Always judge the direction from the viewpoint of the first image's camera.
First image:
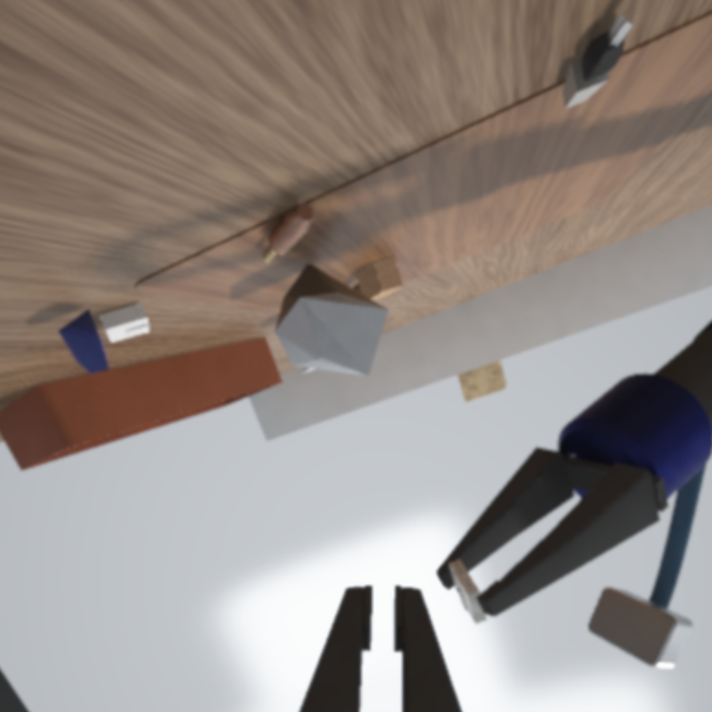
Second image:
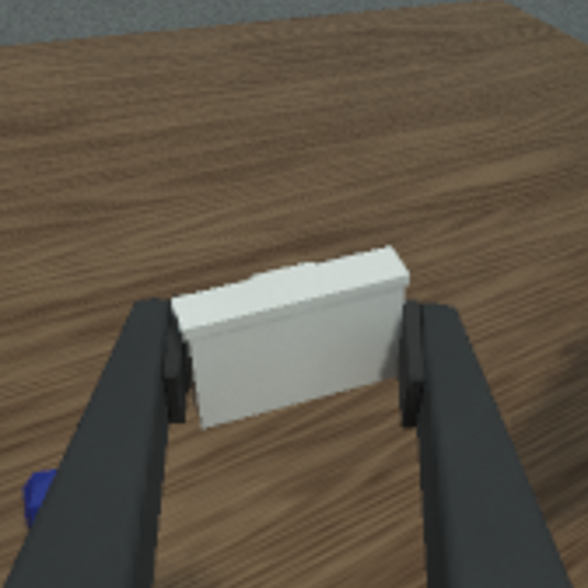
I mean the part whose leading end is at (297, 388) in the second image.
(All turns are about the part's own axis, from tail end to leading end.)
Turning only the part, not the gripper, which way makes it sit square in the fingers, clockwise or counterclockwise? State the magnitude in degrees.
Counterclockwise, 19°
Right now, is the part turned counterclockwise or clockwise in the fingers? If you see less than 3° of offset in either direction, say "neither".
Clockwise
